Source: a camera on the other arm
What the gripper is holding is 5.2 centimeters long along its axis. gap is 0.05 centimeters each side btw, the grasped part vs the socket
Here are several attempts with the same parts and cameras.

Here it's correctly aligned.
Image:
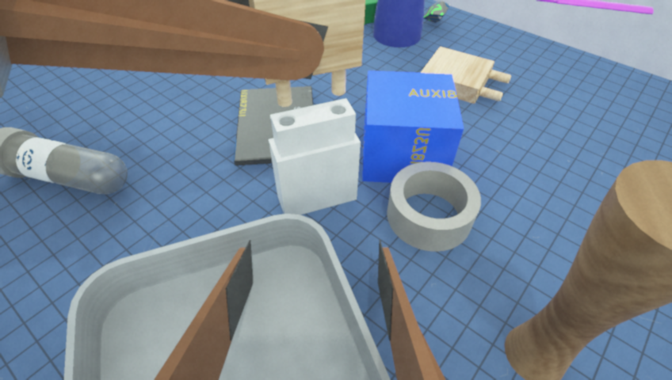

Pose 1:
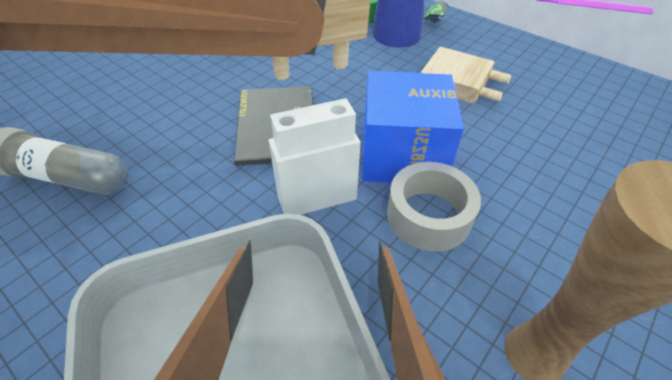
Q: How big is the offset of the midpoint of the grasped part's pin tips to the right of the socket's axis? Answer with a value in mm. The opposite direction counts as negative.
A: 0.2
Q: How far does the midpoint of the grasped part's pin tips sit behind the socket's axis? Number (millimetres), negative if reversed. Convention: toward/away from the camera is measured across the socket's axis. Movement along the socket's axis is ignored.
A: -2.2

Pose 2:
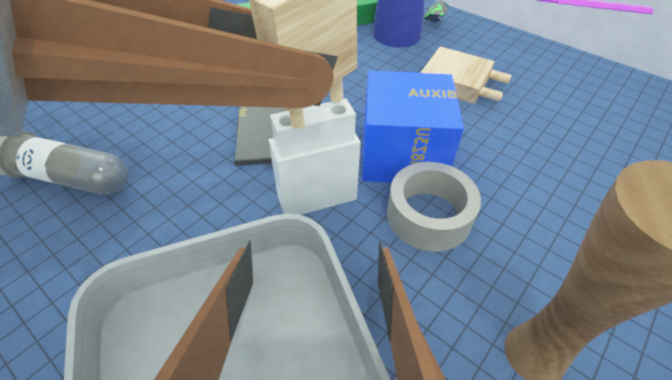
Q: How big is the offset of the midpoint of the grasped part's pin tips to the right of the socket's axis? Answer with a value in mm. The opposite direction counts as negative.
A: 2.1
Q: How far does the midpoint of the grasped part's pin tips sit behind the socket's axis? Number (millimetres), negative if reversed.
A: 0.6

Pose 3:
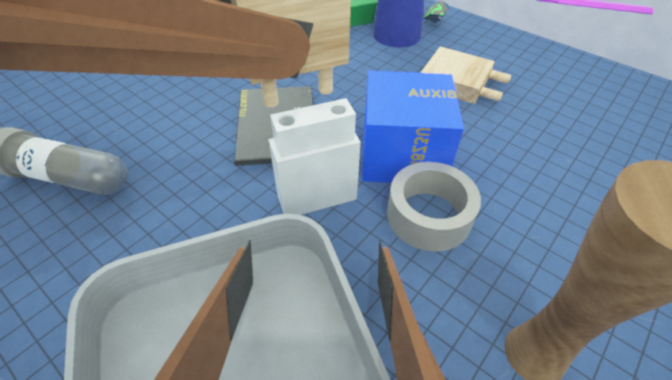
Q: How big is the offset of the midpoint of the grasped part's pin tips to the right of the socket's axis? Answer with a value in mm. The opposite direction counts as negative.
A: -5.1
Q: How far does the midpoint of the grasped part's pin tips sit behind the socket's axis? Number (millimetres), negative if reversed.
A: -2.6

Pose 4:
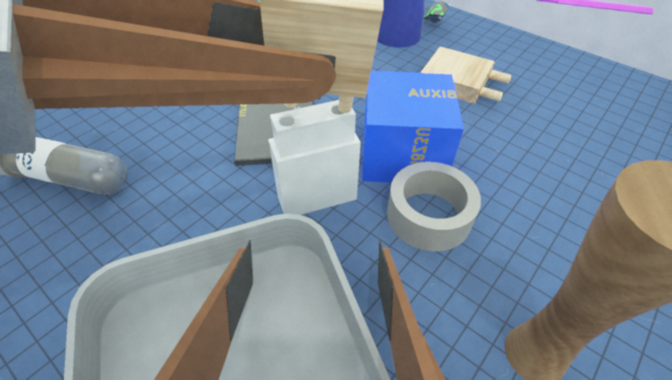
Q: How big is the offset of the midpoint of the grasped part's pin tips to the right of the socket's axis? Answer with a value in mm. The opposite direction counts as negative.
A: 2.1
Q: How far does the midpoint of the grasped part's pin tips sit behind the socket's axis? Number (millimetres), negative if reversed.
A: 1.4

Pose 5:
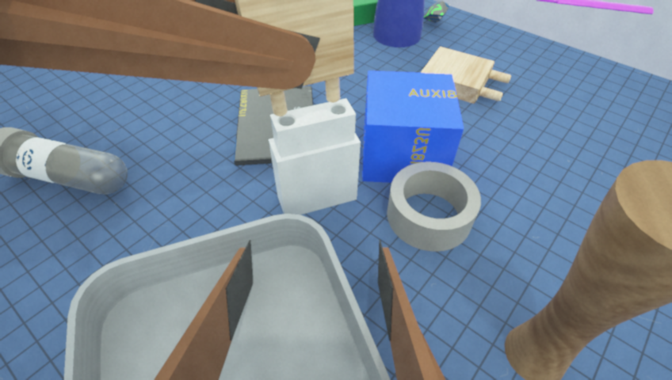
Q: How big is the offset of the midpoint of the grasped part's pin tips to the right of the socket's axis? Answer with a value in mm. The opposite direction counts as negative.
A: -2.1
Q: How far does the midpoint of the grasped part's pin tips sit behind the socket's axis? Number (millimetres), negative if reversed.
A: -0.7

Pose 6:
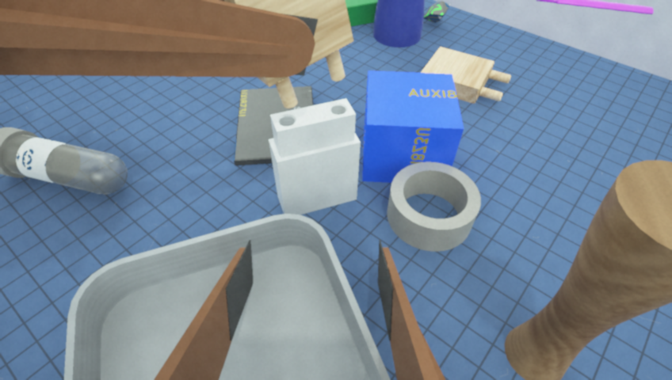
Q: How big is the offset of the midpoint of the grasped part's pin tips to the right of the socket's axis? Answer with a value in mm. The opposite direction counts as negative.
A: 1.3
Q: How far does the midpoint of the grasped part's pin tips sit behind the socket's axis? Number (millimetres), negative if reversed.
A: -1.6
